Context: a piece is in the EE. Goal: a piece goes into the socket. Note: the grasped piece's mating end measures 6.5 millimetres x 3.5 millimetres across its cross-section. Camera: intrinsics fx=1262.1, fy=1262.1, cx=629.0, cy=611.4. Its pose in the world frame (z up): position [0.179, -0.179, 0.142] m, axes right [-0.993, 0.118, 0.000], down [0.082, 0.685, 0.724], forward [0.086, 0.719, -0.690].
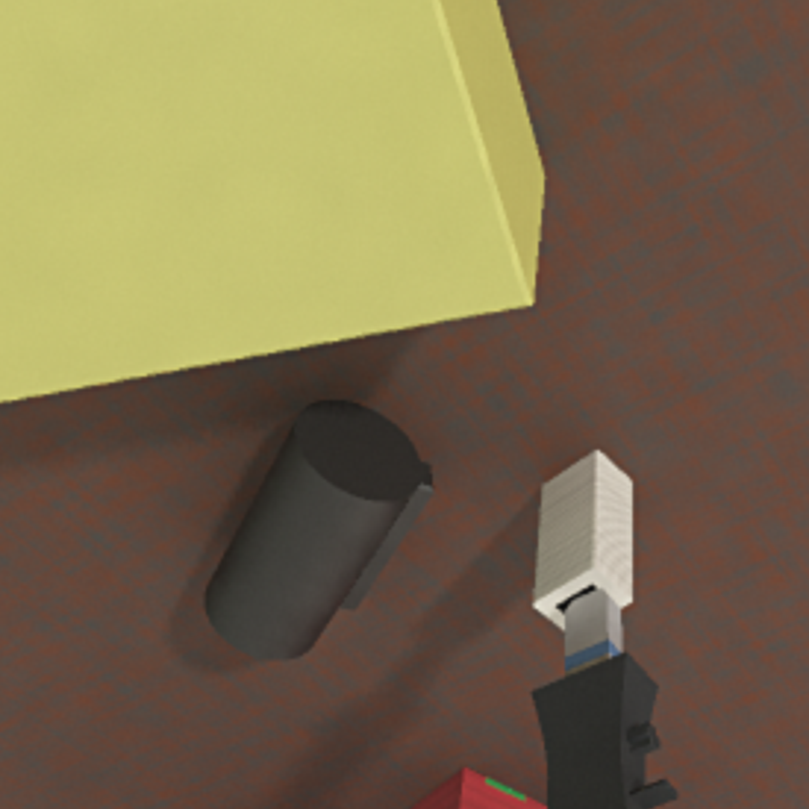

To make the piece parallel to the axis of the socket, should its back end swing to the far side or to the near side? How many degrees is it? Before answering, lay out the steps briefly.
Leading end at [592, 599]
30 mm back along its center line: [596, 781]
If it were straight, that would be at [587, 782]
The difference has a component of 1.7 px to the near side
At about 5.05 px/mm, that's 1.7 / 5.05 = 0.3 mm
Its back end leans asin(0.3 / 30) = 1° that way, so its leading end points to the far side
So: 1° to the far side
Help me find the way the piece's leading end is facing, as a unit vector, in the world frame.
[0.04, 0.00, -1.00]
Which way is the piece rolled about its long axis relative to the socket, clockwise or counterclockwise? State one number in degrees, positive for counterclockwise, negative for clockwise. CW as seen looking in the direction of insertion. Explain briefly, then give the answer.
Across its leading end, its midline runs from [578, 605] to [607, 592]
Matched to the socket, that would run from [579, 606] to [605, 591]
So it's rolled about 9° clockwise
So: -9
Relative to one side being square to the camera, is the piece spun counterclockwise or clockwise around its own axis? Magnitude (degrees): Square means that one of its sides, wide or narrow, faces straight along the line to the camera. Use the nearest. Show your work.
Across its leading end, its midline runs from [578, 605] to [607, 592]
Square to the camera, that would run from [575, 599] to [609, 598]
So it's rolled about 31° counterclockwise
So: 31° counterclockwise
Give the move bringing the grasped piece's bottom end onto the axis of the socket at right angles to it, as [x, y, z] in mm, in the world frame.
[1.5, 1.0, 0.0]
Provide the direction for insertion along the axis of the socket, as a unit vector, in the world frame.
[0.00, 0.00, -1.00]
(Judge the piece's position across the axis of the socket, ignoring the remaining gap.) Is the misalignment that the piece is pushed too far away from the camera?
No
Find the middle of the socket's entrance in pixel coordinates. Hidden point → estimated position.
[582, 602]
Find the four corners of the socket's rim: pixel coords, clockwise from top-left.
[553, 606], [592, 583], [611, 599], [573, 621]
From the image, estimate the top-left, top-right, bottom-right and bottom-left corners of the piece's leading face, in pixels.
[573, 600], [602, 587], [611, 598], [583, 610]
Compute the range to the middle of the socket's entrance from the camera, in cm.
17.0 cm
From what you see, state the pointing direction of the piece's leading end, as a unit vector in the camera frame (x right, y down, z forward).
[-0.04, -0.72, 0.70]
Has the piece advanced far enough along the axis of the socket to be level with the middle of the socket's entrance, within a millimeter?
yes
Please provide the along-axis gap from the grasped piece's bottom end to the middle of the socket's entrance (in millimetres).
0.5
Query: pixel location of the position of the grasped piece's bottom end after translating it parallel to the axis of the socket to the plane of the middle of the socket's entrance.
[592, 596]
